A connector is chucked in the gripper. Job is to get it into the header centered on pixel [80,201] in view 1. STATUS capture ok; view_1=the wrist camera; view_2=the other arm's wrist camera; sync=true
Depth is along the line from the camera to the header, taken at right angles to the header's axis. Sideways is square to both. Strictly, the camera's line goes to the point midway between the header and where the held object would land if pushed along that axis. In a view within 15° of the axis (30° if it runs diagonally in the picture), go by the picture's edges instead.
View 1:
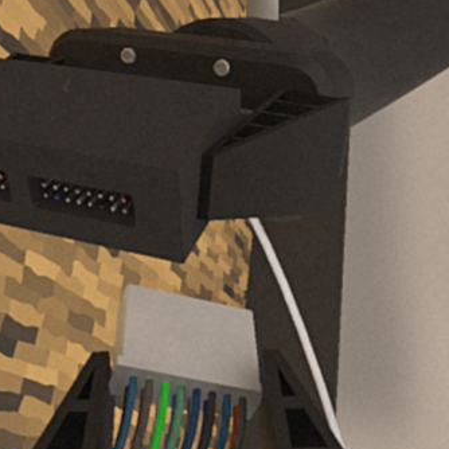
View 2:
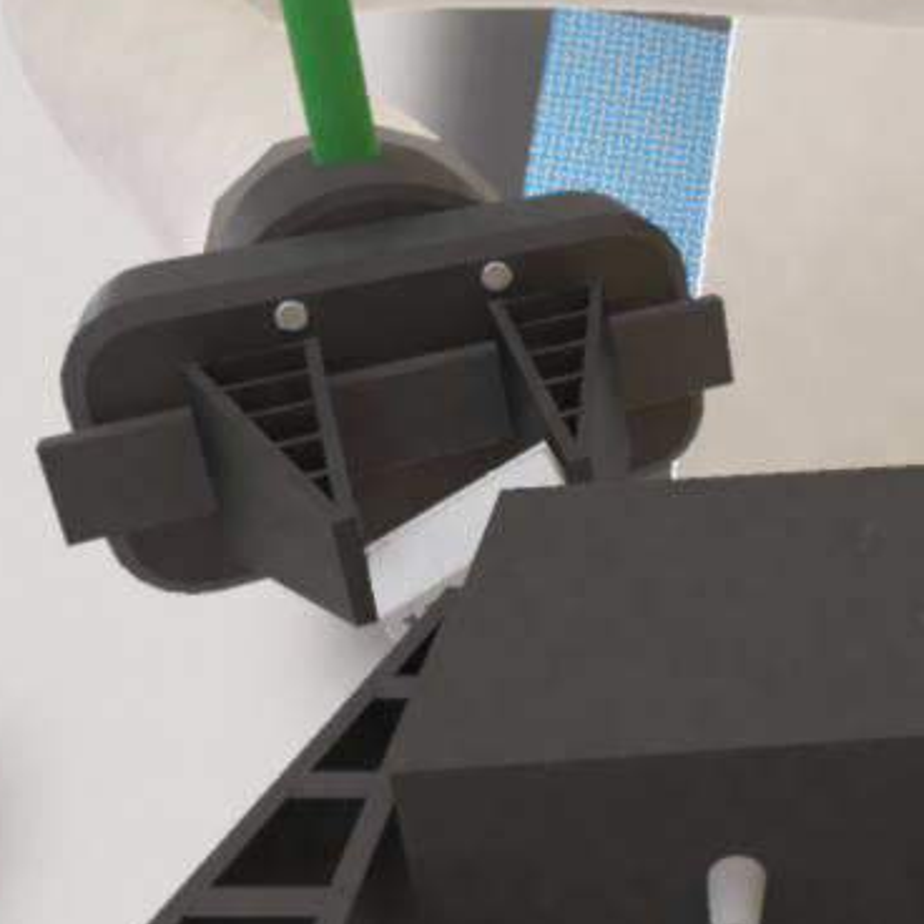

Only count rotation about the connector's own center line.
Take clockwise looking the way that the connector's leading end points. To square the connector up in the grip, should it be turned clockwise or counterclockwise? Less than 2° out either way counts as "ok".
counterclockwise

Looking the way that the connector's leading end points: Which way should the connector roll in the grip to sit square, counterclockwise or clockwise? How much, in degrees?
counterclockwise, 19°

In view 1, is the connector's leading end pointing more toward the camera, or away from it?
away

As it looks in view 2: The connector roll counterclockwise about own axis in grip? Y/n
yes

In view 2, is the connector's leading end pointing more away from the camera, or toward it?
toward
